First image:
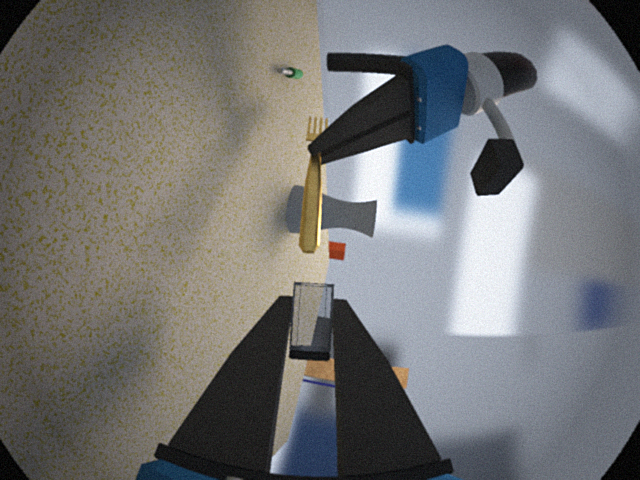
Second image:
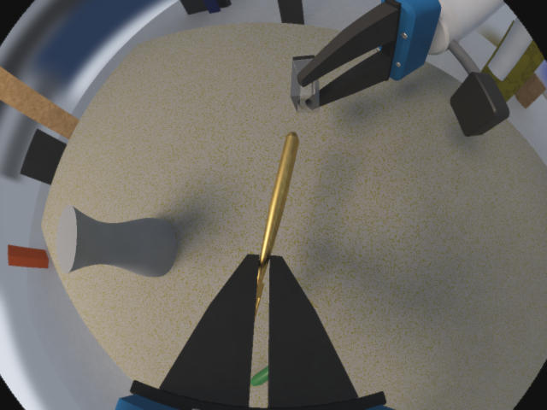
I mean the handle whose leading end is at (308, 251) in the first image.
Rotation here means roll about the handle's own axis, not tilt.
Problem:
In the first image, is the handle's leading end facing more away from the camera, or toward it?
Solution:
toward
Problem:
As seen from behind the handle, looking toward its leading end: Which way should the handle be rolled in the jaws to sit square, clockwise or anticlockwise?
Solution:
clockwise
